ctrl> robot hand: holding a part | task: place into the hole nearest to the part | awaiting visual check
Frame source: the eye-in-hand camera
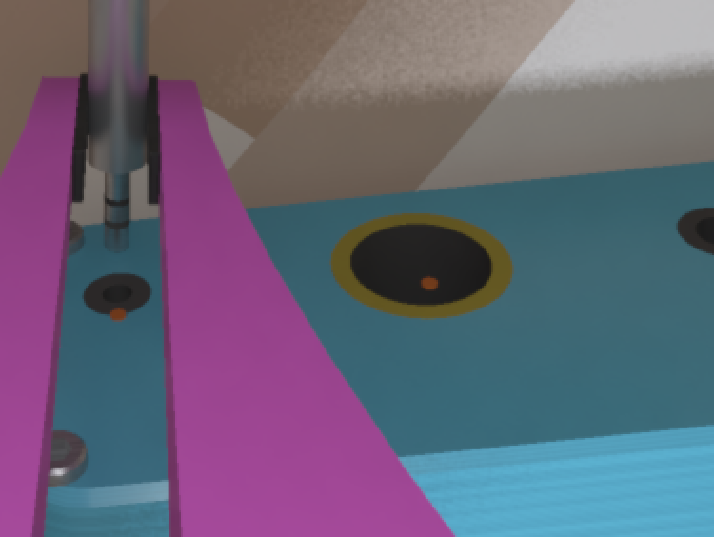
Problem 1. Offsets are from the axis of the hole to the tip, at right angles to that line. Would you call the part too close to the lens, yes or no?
No

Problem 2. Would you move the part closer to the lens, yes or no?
Yes

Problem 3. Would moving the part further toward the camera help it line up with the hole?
Yes

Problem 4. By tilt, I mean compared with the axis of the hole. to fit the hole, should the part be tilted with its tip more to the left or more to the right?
right
